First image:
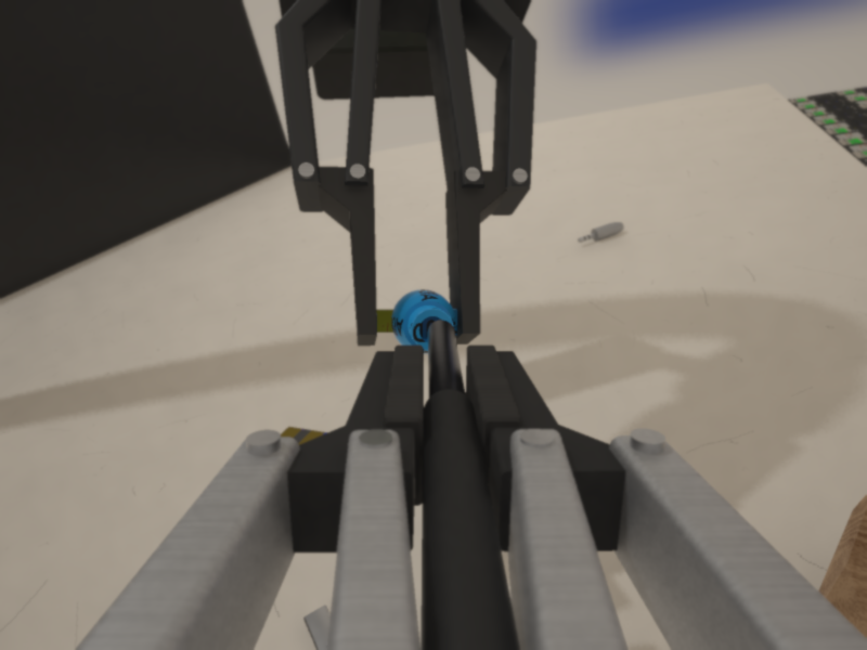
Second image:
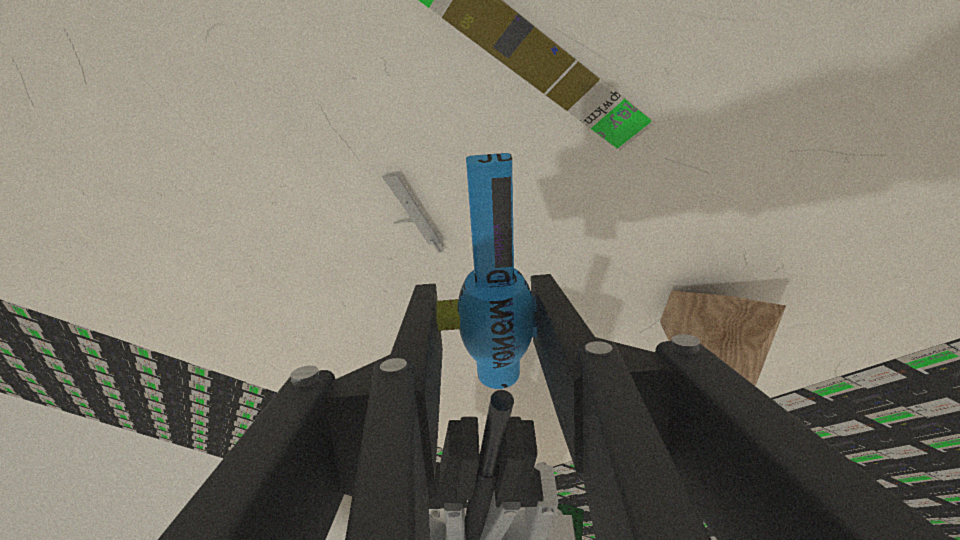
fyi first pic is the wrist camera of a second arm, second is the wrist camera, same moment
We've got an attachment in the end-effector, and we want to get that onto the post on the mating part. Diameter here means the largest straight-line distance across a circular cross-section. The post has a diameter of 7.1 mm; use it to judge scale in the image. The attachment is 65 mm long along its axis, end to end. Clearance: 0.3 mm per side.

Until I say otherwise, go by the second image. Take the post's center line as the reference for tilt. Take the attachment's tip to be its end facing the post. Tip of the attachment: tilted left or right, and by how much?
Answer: Right by 10°

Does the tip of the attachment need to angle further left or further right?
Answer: Further left

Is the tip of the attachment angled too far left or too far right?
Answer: Too far right

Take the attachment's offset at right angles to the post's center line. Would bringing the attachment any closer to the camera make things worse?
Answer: No

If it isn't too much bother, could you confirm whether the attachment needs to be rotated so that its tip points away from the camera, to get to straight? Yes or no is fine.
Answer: Yes

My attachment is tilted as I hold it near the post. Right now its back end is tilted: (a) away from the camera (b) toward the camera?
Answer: a

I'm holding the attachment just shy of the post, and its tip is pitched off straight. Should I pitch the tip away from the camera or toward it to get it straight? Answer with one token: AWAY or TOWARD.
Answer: AWAY

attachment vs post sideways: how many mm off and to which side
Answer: 2.6 mm, left
